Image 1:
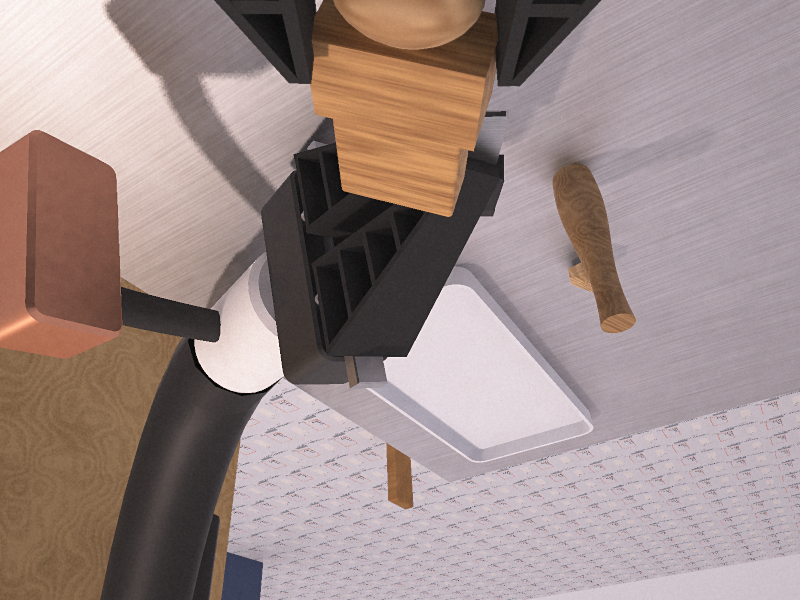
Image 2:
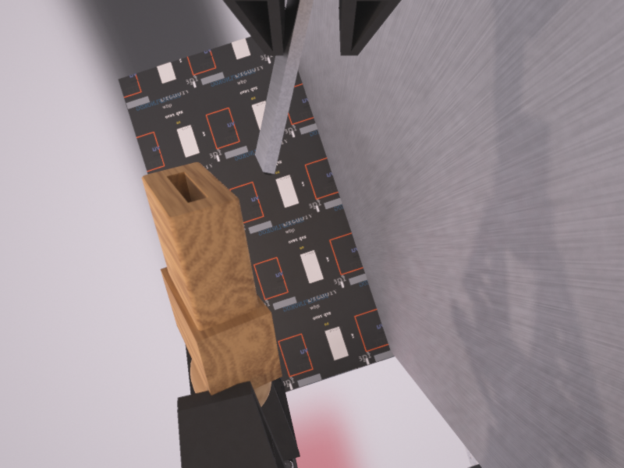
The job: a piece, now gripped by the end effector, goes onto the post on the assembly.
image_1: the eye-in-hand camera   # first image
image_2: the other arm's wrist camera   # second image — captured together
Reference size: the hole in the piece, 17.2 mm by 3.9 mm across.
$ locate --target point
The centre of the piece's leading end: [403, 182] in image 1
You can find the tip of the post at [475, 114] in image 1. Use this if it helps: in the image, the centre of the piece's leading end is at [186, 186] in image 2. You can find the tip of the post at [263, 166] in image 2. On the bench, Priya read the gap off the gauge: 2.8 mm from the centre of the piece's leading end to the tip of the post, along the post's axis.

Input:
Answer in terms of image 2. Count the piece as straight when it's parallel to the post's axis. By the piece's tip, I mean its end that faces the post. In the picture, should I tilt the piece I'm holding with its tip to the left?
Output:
No
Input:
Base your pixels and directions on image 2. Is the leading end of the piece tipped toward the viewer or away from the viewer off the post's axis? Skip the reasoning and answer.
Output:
toward
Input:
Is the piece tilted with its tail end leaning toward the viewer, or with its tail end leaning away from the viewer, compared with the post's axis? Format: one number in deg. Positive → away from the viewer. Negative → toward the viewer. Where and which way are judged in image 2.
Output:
6
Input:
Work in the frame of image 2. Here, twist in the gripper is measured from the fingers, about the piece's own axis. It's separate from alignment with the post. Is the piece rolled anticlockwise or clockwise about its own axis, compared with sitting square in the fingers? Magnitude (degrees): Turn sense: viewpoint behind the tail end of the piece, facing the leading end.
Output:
16° clockwise
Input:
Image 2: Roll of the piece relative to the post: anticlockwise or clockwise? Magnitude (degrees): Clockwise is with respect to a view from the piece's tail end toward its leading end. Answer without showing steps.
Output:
16° clockwise
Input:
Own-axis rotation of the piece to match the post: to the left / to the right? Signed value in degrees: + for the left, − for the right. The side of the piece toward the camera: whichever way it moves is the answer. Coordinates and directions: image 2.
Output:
16
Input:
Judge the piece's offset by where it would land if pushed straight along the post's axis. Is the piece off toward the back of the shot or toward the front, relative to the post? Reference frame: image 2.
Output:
Toward the front
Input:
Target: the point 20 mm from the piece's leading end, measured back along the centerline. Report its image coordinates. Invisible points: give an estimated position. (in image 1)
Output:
[404, 121]
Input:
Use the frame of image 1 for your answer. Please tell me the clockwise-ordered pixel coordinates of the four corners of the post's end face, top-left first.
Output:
[444, 112], [506, 111], [506, 116], [444, 117]
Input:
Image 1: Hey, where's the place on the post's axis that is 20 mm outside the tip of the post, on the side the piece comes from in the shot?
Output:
[480, 74]
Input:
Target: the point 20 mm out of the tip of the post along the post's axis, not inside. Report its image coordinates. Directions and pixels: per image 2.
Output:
[247, 242]
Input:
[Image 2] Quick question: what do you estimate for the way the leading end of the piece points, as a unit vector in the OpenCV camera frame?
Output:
[-0.10, -0.88, -0.47]
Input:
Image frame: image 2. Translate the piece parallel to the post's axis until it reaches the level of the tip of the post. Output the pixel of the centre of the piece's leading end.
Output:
[188, 172]
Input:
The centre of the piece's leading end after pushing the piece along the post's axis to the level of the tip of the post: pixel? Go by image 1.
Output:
[404, 186]
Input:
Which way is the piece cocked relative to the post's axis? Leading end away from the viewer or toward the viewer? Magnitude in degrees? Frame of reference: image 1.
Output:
21° toward
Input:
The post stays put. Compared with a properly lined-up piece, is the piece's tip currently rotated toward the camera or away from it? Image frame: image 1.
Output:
The tip is rotated 21° toward the camera.
